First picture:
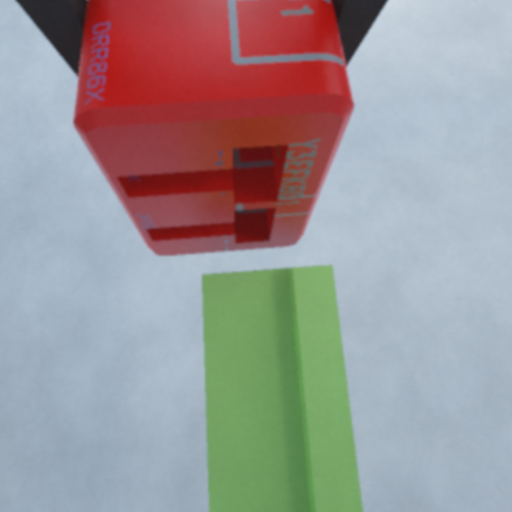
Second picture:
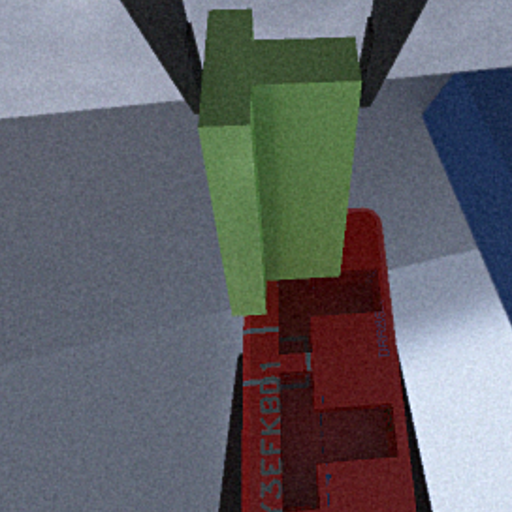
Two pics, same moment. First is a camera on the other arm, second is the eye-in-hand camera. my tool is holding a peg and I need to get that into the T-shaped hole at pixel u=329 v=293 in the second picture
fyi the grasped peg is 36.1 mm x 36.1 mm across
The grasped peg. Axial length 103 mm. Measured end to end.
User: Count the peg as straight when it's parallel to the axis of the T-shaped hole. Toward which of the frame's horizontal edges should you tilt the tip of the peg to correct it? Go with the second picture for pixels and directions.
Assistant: Toward the top edge

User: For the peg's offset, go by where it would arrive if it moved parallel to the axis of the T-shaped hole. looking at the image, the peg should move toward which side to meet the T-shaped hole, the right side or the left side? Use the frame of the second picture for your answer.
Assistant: the right side

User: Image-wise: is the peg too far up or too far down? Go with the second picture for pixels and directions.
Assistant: Too far up

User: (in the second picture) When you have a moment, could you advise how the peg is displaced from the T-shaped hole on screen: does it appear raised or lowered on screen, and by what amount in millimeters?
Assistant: Raised, 9 mm

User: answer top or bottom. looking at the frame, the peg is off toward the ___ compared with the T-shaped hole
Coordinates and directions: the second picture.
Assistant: top
